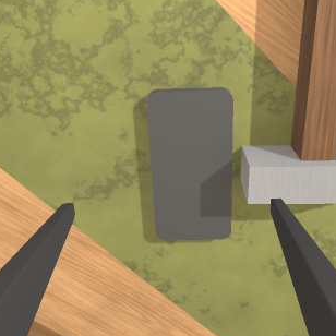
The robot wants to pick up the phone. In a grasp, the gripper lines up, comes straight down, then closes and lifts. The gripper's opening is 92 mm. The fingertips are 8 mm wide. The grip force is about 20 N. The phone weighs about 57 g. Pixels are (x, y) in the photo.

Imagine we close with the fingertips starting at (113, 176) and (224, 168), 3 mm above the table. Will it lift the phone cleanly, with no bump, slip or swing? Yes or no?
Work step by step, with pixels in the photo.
Way in: a finger hits the phone at (225, 174).
Answer: No
